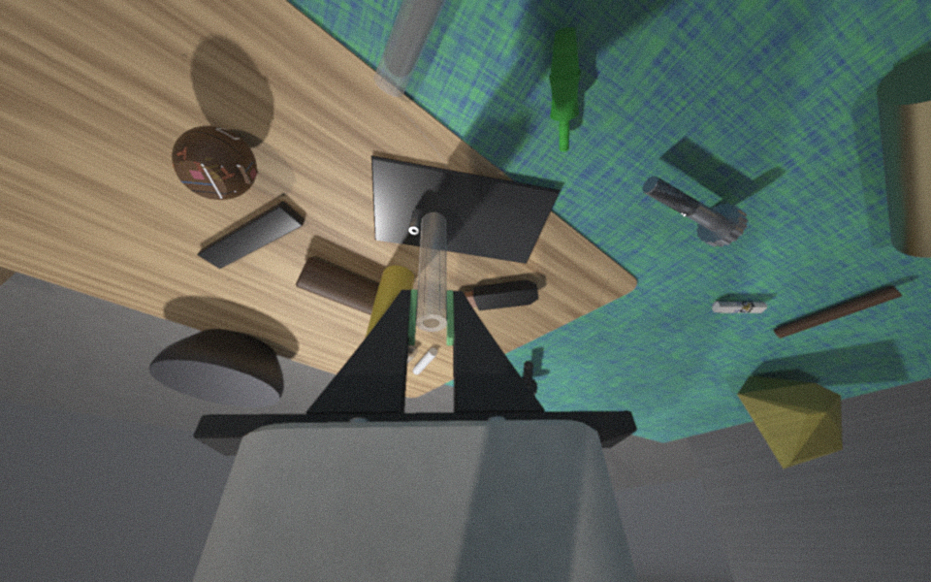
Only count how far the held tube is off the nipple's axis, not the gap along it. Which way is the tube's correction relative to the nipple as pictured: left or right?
Left

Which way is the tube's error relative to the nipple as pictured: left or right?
Right

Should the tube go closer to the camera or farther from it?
Farther

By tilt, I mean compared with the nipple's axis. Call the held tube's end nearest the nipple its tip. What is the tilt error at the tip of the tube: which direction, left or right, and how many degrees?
Left, 5°

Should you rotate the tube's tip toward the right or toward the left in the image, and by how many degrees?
Toward the right, 5°

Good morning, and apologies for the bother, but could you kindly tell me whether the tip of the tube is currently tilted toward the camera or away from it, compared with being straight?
Away
